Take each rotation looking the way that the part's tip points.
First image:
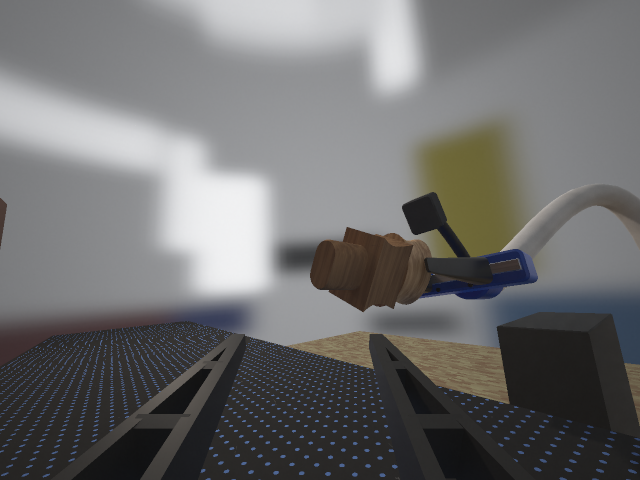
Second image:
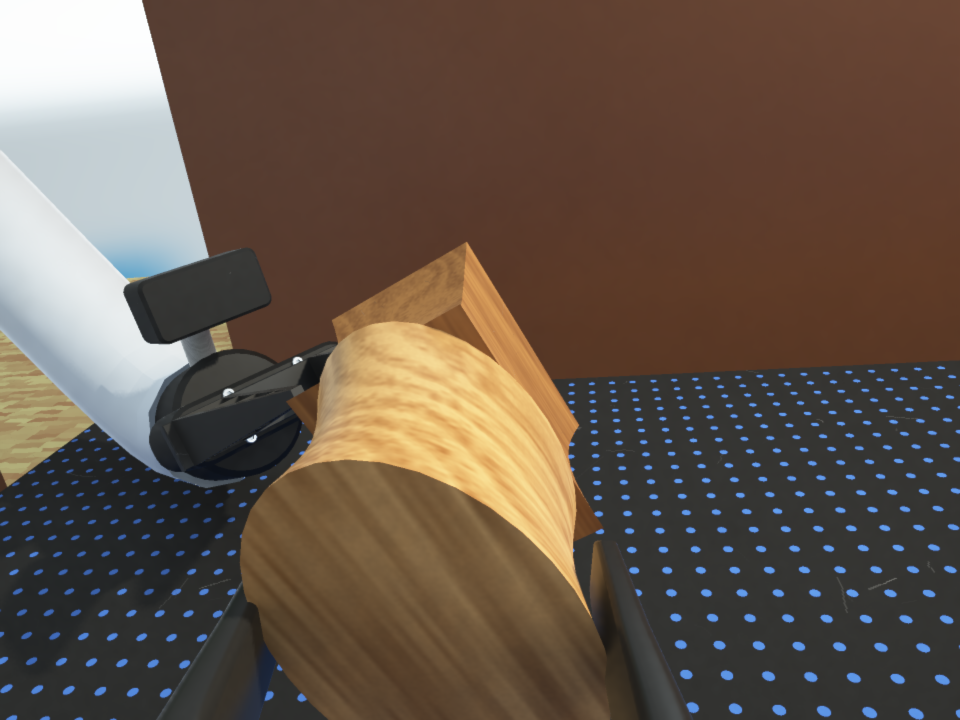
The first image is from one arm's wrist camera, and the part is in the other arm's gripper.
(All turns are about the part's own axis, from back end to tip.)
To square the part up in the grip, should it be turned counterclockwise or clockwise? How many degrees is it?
31° clockwise
